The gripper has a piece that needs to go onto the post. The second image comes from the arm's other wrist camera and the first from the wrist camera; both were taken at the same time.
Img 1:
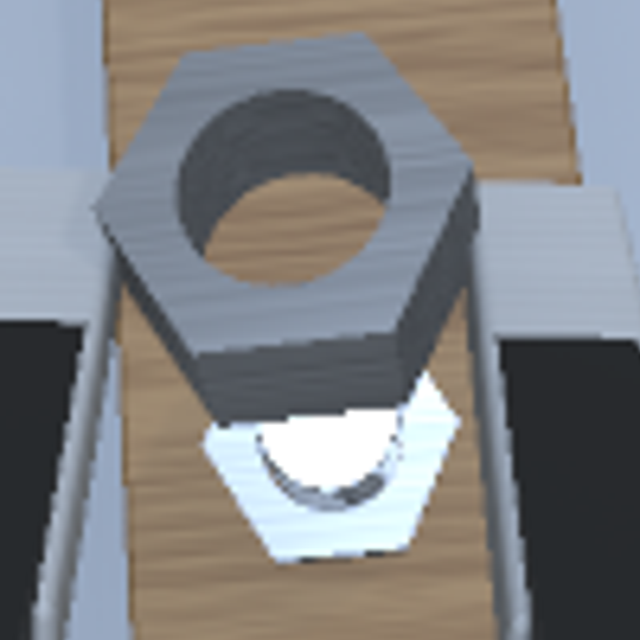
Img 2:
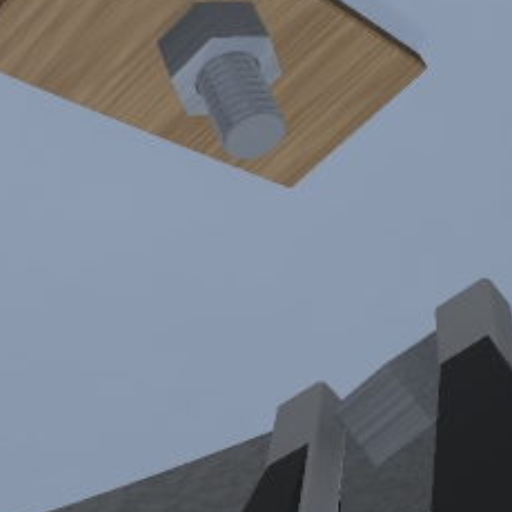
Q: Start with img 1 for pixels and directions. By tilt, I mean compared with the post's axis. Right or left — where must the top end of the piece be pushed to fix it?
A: It must be pushed to the right.

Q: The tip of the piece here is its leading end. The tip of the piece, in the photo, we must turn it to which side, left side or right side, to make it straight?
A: left

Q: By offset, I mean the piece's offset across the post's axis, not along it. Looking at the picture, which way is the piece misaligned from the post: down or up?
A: Up

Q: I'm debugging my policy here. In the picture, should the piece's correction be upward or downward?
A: Downward

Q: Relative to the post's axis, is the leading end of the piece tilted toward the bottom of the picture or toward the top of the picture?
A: Down

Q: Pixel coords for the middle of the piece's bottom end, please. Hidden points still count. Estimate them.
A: (303, 266)

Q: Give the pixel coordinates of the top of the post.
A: (326, 415)

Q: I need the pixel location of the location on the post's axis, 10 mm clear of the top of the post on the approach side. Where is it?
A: (323, 402)

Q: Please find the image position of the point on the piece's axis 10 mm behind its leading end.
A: (283, 186)

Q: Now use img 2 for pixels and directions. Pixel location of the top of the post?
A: (256, 138)

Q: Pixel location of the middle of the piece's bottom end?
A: (384, 373)

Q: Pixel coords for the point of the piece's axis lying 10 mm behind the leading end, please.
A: (426, 425)

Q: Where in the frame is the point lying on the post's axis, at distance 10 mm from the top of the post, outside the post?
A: (276, 181)

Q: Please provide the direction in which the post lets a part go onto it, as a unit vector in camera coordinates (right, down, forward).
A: [-0.43, -0.71, 0.56]

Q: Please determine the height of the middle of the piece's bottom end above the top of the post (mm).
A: 47.2 mm

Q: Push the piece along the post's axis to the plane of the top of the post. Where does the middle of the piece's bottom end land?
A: (271, 144)

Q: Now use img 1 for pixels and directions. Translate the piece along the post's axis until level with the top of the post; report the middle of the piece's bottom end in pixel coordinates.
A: (321, 361)

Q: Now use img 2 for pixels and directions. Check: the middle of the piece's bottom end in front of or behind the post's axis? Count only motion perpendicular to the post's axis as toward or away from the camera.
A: Behind

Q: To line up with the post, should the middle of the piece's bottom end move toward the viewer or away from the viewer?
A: Toward

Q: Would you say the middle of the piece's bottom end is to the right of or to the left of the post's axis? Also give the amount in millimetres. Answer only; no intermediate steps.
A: Right, 1.9 mm
